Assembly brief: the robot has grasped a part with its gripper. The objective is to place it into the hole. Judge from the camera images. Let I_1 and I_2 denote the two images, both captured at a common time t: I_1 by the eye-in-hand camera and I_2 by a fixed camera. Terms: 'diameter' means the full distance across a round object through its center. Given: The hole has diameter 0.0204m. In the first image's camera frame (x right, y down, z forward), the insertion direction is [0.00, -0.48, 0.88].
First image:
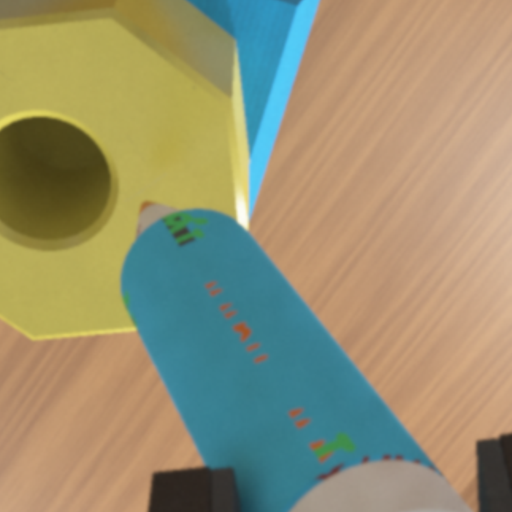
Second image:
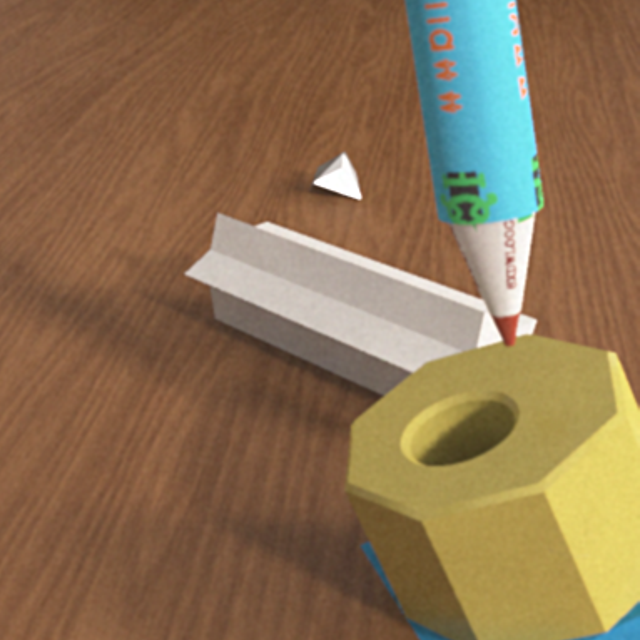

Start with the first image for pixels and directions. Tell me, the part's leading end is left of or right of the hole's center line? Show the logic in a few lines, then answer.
Leading end at (146, 206), hole at (43, 182)
Gap along the axis ≈ 8.3 mm
Pushed straight in, it lands at (150, 185)
Its miss has a component of 103.6 px right
Scale that way ≈ 6.62 px/mm
Offset = 103.6 / 6.62 = 15.6 mm
=> Right
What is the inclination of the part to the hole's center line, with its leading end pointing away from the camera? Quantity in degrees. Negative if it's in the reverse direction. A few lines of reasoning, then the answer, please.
Leading end at (146, 206)
50 mm back along its center line: (244, 359)
If it were straight, that would be at (113, 382)
The difference has a component of 47.9 px towards the camera
At about 7.65 px/mm, that's 47.9 / 7.65 = 6.3 mm
Its rear end leans asin(6.3 / 50) = 7° that way, so its leading end points away from the camera
=> 7
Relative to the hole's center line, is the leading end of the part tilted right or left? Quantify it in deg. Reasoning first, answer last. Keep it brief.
Leading end at (146, 206)
50 mm back along its center line: (244, 359)
If it were straight, that would be at (113, 382)
The difference has a component of 119.2 px right
At about 8.78 px/mm, that's 119.2 / 8.78 = 13.6 mm
Its rear end leans asin(13.6 / 50) = 16° that way, so its leading end points left
=> 16° left
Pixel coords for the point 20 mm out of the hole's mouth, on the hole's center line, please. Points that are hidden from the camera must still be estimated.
(22, 237)
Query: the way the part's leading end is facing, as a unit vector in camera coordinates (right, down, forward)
[-0.30, -0.43, 0.85]
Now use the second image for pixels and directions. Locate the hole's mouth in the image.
(459, 427)
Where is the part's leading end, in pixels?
(509, 344)
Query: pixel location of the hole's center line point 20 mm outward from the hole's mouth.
(419, 340)
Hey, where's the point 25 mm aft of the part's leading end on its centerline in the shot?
(491, 217)
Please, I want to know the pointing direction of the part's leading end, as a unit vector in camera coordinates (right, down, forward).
[0.19, 0.96, 0.18]
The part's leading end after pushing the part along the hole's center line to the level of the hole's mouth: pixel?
(525, 380)
